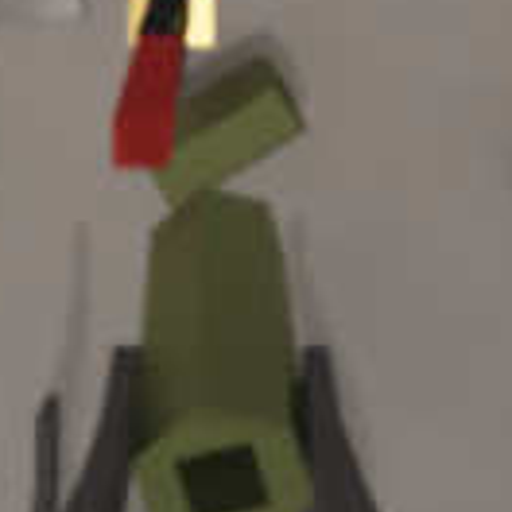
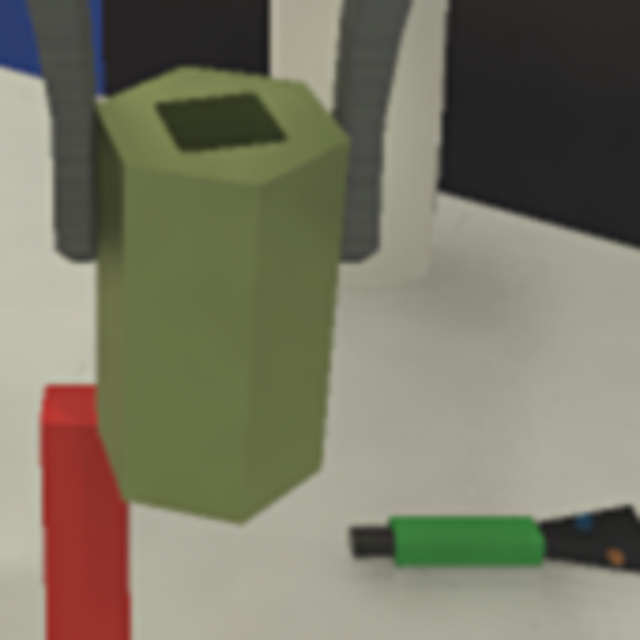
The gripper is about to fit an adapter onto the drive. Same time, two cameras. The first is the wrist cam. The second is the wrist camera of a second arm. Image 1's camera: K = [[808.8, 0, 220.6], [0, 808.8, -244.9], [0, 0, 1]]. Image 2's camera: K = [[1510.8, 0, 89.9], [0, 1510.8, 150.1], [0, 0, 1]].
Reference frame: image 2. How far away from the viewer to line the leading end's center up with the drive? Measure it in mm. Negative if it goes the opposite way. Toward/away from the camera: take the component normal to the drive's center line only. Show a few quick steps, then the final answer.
Image 2: leading end at (207, 448), drive at (84, 403)
Image 1: leading end at (218, 244), drive at (141, 140)
Let g be the gap along the axis, d the offset away from image 2's camera, and s the offset to the right in image 2
s ≈ 17.1 mm
In image 2 it looks -6.3 mm out along the axis: 0.89 g + 0.46 d - 0.02 s = -6.3
In image 1 it looks 16.9 mm out along the axis: 0.43 g - 0.88 d - 0.2 s = 16.9
Solving: g = 4.2 mm, d = -21.0 mm
Final answer: 21.0
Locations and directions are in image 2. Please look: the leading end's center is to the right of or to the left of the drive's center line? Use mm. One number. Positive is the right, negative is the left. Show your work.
Leading end at (207, 448), drive at (84, 403)
Gap along the axis ≈ 4.2 mm
Pushed straight on, it lands at (207, 476)
Its miss has a component of 121.5 px to the right
Scale that way ≈ 7.11 px/mm
Offset = 121.5 / 7.11 = 17.1 mm
Final answer: 17.1
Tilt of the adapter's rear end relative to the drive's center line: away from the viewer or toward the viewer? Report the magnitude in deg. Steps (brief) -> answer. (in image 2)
Leading end at (207, 448)
30 mm back along its center line: (214, 258)
If it were straight, that would be at (208, 238)
The difference has a component of 16.8 px toward the viewer
At about 2.96 px/mm, that's 16.8 / 2.96 = 5.7 mm
Its rear end leans asin(5.7 / 30) = 11° that way, so its leading end points away from the viewer
Final answer: toward, 11 deg
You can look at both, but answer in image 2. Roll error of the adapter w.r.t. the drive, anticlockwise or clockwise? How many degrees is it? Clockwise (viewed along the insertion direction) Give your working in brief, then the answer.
Across its leading end, its midline runs from (109, 463) to (302, 434)
Matched to the drive, that would run from (107, 446) to (307, 450)
So it's rolled about 15° anticlockwise
Final answer: anticlockwise, 15 deg
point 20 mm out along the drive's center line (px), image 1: (131, 187)
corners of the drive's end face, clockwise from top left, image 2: (44, 384), (128, 384), (126, 424), (38, 424)
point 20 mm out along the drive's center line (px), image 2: (81, 278)
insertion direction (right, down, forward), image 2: [0.02, 0.95, 0.31]
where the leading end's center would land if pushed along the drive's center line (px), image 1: (218, 232)
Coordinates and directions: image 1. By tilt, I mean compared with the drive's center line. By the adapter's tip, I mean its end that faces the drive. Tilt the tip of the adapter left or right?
Right
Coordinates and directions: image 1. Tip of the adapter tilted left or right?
Left
